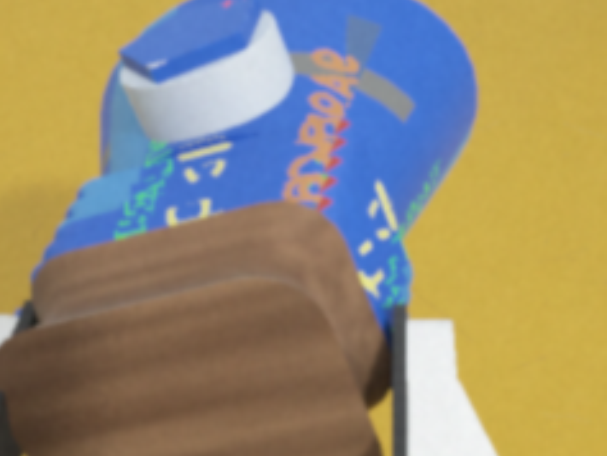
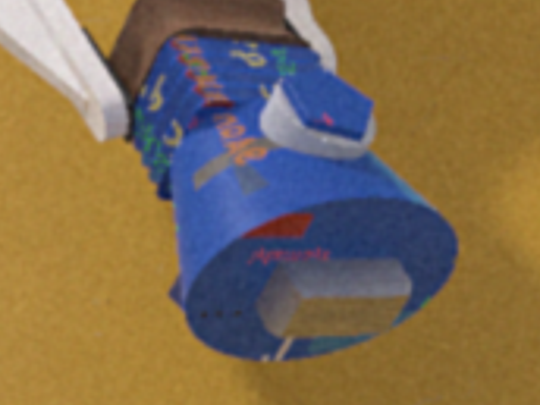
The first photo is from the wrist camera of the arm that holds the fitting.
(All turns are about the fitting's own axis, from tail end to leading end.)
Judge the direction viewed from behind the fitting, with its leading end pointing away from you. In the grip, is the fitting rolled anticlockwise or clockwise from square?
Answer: Anticlockwise
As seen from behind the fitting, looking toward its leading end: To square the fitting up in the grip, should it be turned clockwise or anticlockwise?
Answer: Clockwise
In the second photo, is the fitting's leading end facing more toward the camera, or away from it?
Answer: Toward
